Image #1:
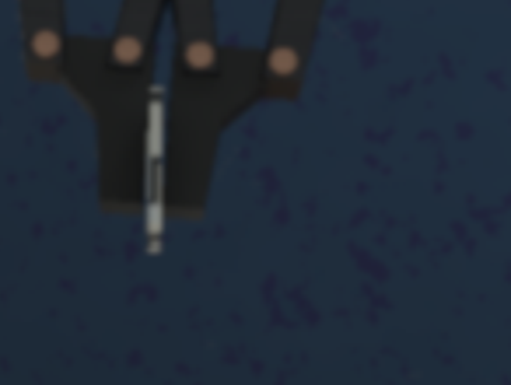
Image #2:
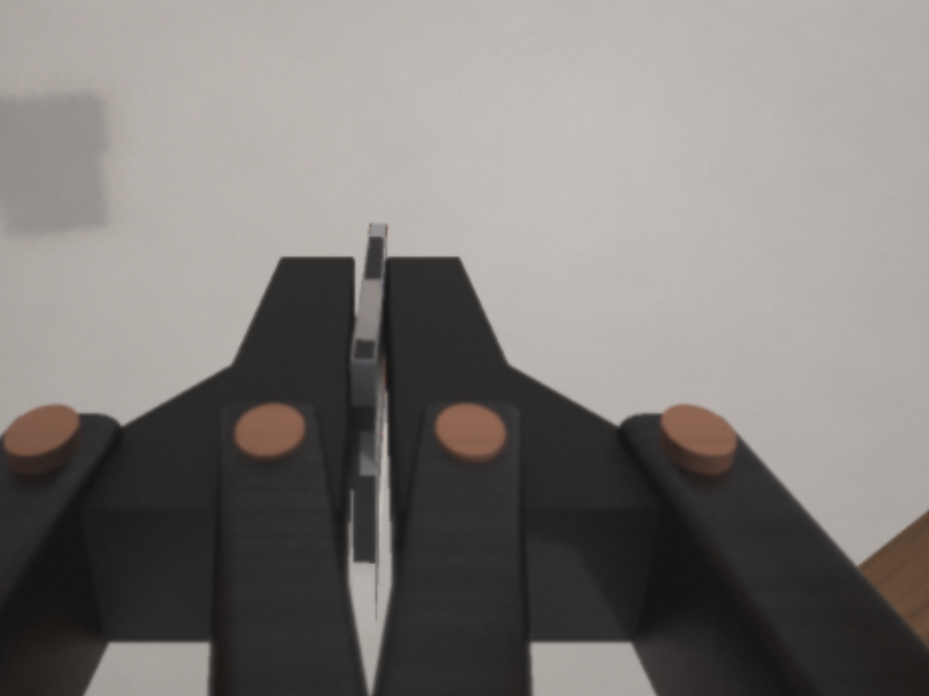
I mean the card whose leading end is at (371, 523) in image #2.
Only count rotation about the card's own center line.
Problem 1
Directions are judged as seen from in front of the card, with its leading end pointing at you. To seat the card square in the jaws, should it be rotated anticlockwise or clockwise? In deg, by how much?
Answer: clockwise, 4°
